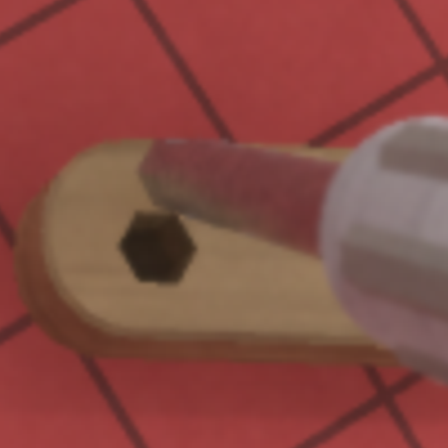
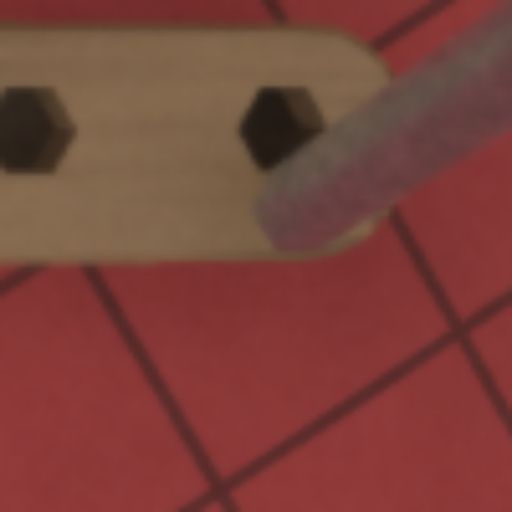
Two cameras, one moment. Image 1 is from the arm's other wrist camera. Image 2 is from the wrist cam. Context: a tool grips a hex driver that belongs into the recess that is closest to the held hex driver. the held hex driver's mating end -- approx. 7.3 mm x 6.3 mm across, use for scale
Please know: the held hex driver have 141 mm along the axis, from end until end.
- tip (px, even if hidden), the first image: (172, 172)
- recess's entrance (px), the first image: (157, 247)
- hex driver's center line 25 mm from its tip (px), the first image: (242, 189)
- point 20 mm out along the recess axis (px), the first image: (216, 205)
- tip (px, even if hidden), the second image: (292, 211)
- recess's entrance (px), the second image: (283, 129)
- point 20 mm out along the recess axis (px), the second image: (360, 139)
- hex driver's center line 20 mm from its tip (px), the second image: (377, 154)
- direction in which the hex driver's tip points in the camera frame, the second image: [-0.07, 0.26, 0.96]
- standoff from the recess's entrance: 4.5 mm
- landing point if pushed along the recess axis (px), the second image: (276, 207)
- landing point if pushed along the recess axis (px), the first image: (160, 182)

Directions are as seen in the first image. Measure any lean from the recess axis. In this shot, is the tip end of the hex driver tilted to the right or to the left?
It's tilted to the right.

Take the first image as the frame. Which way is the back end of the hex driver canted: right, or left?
It's canted left.
